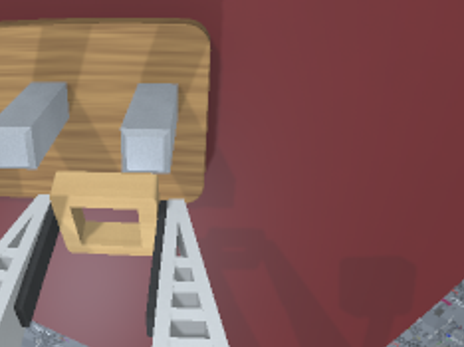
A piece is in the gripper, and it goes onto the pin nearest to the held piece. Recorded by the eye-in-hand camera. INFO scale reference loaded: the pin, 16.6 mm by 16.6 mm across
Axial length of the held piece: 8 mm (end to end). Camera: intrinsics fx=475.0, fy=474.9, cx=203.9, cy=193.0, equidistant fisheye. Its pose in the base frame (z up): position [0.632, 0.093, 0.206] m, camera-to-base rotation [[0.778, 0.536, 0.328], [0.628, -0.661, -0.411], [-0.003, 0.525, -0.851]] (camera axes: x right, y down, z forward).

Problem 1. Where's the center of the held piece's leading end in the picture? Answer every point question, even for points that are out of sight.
[111, 203]
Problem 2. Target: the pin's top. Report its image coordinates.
[144, 154]
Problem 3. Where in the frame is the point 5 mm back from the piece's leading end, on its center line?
[109, 218]
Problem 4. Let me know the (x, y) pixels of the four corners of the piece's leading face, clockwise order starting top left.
[54, 170], [158, 173], [161, 233], [73, 229]
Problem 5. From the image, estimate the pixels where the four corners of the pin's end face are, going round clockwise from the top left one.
[125, 136], [163, 137], [163, 171], [126, 169]
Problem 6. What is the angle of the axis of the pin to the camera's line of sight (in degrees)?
28 degrees
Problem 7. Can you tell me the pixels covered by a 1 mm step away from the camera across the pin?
2.6
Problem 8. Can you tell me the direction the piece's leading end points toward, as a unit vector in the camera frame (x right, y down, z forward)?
[0.01, -0.78, 0.62]
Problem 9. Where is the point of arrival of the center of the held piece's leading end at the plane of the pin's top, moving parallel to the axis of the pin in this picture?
[126, 154]
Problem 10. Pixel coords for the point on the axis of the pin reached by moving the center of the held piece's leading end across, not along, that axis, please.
[132, 203]
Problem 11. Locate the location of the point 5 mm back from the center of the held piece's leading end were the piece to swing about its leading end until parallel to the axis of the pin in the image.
[108, 213]
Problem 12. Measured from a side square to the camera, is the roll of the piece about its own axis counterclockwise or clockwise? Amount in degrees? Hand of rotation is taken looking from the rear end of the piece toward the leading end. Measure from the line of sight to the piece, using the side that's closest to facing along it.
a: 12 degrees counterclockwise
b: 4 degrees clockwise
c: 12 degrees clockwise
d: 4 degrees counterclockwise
a
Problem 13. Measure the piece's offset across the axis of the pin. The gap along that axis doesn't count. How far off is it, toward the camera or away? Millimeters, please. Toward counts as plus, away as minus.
-2 mm
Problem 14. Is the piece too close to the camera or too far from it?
Too far
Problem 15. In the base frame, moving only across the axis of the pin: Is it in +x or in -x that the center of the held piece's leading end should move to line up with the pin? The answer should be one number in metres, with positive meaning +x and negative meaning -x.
0.005
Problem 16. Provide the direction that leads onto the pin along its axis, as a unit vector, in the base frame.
[0.00, 0.00, -1.00]
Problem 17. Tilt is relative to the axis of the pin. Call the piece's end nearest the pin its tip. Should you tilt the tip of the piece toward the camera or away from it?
away
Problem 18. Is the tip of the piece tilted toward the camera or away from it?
toward
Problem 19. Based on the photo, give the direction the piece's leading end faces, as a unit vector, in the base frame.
[-0.20, 0.27, -0.94]
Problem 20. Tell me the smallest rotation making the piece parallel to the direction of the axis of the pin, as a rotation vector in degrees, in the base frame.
[-16, -12, 0]
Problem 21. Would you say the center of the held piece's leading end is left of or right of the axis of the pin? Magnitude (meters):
Left, 0.006 m
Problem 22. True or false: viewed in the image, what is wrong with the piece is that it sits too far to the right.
False
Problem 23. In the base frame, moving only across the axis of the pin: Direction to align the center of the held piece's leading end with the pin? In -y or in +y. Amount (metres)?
+y, 0.004 m
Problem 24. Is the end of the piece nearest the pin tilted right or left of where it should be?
left
